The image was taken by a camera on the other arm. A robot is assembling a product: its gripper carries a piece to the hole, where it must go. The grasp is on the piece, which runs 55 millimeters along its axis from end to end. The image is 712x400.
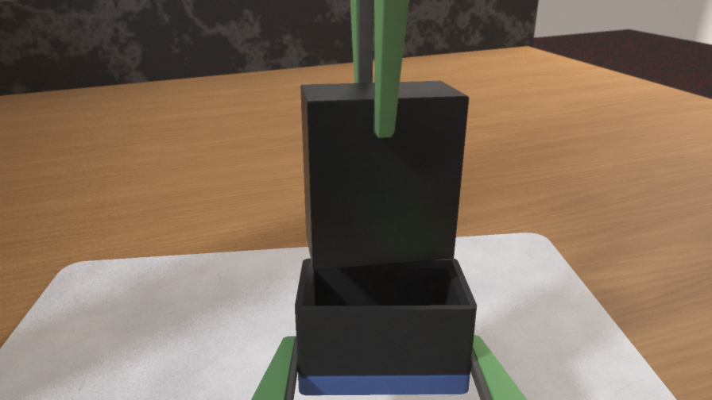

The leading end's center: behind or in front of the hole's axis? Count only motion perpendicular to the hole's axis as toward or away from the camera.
behind
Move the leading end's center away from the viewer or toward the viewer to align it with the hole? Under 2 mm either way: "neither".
toward
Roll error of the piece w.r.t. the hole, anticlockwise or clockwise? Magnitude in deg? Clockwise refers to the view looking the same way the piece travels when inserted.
anticlockwise, 9.2 degrees
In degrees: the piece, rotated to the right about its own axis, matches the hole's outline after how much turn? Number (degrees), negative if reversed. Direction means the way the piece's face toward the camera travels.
-9.2
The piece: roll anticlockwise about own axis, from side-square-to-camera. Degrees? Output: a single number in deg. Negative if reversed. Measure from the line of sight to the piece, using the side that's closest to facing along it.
12.8
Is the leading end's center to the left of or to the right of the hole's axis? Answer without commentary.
left
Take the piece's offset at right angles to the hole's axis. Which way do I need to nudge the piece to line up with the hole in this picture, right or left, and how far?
Right, 2.3 mm
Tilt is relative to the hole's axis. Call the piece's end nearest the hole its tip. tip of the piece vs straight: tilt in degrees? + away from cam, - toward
+3.0°
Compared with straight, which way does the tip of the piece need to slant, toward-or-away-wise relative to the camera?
Toward the camera
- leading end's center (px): (376, 246)
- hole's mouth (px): (382, 281)
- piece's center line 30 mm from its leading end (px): (378, 166)
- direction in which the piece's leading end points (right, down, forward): [-0.01, 0.92, 0.40]
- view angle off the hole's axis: 60.3 degrees
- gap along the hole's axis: 9.8 mm
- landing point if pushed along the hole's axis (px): (376, 271)
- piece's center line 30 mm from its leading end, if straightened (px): (378, 165)
